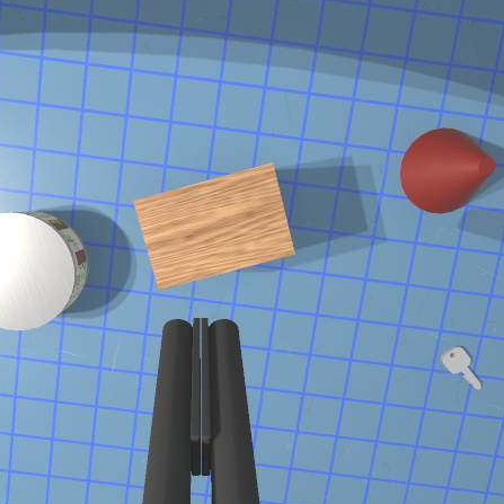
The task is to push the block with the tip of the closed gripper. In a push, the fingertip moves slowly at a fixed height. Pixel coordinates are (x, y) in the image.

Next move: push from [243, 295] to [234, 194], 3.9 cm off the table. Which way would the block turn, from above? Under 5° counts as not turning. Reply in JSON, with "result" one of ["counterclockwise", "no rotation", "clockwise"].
{"result": "counterclockwise"}

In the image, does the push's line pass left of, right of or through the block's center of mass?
Right of it

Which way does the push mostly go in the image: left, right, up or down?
up
